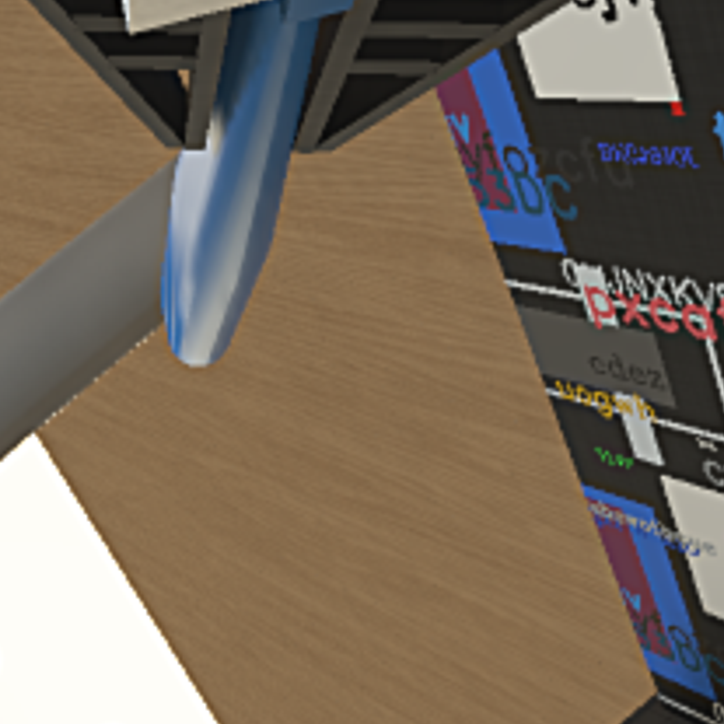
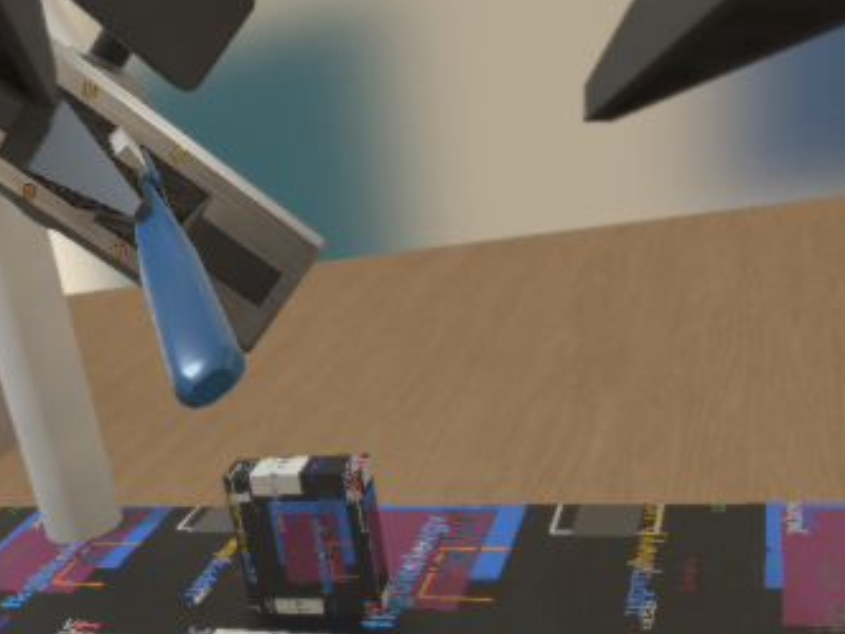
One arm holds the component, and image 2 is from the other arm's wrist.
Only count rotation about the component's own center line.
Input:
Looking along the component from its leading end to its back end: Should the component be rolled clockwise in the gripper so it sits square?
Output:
no
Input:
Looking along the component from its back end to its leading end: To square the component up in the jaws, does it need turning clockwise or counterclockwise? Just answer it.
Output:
clockwise
